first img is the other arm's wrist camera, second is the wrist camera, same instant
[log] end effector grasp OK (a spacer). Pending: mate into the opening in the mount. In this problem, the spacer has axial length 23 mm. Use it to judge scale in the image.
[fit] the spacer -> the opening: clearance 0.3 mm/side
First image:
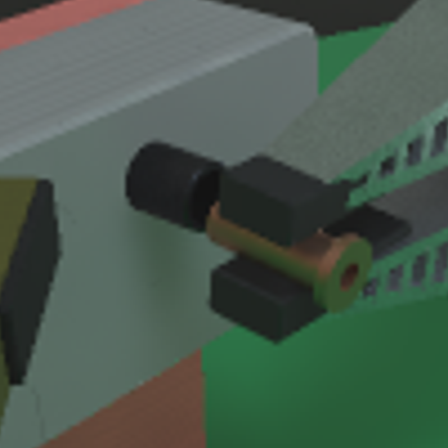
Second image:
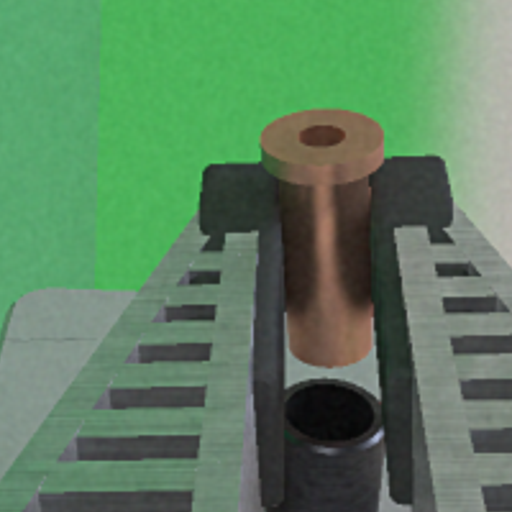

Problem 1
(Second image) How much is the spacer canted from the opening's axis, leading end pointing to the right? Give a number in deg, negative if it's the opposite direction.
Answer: 6

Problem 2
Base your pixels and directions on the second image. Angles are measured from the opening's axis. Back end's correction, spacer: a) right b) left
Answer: a

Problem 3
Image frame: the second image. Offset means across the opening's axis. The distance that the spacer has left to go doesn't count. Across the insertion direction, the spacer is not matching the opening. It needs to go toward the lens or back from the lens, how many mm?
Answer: Toward the lens, 3.4 mm.

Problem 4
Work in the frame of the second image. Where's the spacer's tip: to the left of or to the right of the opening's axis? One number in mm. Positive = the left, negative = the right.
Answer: 0.5

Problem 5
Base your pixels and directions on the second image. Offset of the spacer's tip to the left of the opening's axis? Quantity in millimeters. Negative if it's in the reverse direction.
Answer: 0.5
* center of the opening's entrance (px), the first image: x=210, y=197
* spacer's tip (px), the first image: x=224, y=217
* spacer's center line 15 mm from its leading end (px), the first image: x=304, y=255
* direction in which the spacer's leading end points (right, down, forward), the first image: [-0.81, -0.29, 0.51]
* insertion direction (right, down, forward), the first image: [-0.82, -0.19, 0.54]
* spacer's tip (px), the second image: x=330, y=342
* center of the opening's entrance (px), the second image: x=329, y=411
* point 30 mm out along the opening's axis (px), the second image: x=352, y=141
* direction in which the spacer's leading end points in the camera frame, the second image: [0.07, 0.89, 0.45]
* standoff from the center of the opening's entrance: 5.9 mm
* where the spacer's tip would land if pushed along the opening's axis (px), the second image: x=326, y=389
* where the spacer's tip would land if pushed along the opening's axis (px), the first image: x=195, y=206

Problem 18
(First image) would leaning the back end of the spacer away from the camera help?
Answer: no

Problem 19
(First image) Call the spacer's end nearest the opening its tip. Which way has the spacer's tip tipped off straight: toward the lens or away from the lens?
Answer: Toward the lens, by 3°.
